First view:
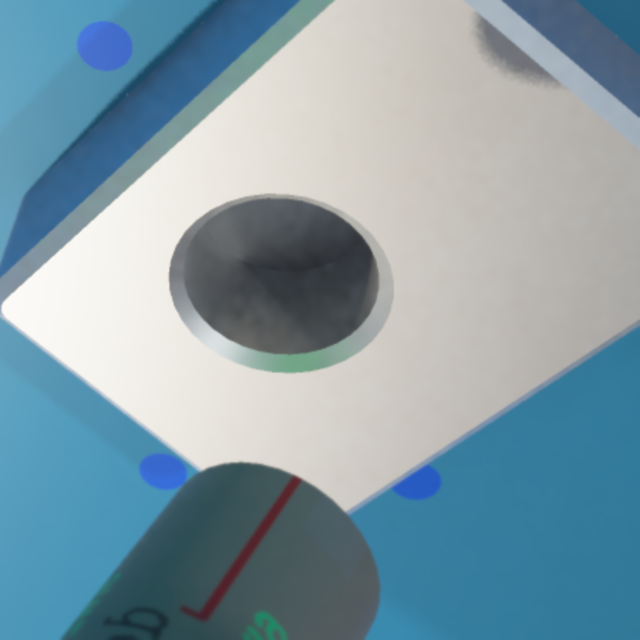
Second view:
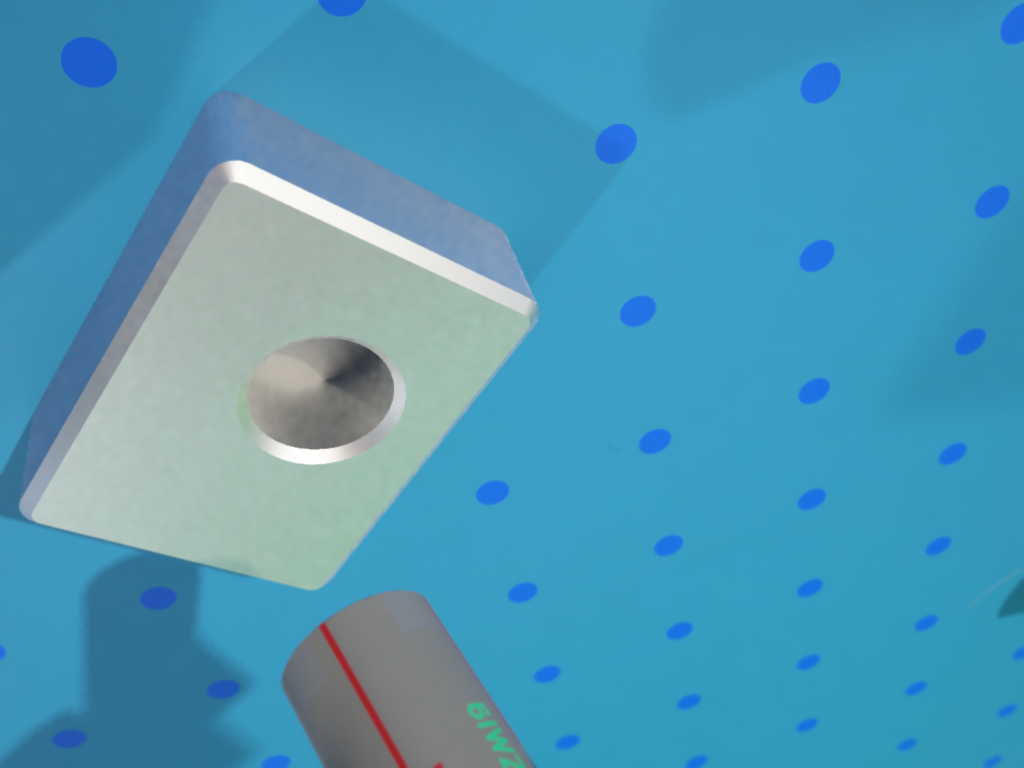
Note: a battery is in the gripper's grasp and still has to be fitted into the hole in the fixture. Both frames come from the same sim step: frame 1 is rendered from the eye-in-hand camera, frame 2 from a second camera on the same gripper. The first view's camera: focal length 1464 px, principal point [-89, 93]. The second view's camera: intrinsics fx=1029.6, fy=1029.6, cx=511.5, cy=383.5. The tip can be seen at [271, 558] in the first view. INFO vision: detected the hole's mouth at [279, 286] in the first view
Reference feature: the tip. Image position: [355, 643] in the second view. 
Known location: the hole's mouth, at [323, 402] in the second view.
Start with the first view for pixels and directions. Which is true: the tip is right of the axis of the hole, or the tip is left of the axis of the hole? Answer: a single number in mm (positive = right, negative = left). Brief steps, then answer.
Tip at [271, 558], hole at [279, 286]
Gap along the axis ≈ 31.4 mm
Pushed straight in, it lands at [287, 277]
Its miss has a component of 7.6 px right
Scale that way ≈ 12.42 px/mm
Offset = 7.6 / 12.42 = 0.6 mm
Final answer: 0.6

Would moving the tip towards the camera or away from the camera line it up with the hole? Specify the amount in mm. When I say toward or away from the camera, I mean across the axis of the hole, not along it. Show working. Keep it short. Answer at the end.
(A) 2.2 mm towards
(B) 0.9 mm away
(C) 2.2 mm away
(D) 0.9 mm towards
The first view: tip at [271, 558], hole at [279, 286]
The second view: tip at [355, 643], hole at [323, 402]
Let g be the gap along the axis, d the offset away from the first view's camera, and s the offset to the right in the first view
s ≈ 0.6 mm
In the first view it looks 17.5 mm out along the axis: 0.58 g + 0.81 d = 17.5
In the second view it looks 21.2 mm out along the axis: 0.65 g - 0.76 d + 0.05 s = 21.2
Solving: g = 31.5 mm, d = -0.9 mm
Final answer: B

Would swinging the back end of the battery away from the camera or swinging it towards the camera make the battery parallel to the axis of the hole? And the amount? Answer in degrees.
9 degrees away

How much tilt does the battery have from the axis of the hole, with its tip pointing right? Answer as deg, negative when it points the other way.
18
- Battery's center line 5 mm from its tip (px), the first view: [243, 602]
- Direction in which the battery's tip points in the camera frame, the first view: [0.55, -0.30, 0.78]
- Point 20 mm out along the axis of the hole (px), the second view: [345, 538]
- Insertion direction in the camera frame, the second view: [-0.24, -0.63, 0.74]
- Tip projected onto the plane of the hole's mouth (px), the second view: [319, 410]

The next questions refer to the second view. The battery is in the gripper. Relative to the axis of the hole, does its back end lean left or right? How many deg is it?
19 degrees right

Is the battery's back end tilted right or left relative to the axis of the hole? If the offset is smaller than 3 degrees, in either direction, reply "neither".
Right

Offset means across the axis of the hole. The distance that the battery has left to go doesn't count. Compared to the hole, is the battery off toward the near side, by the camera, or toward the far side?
Toward the far side, 1.0 mm.

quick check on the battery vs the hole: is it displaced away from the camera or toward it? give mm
away from the camera, 1.0 mm
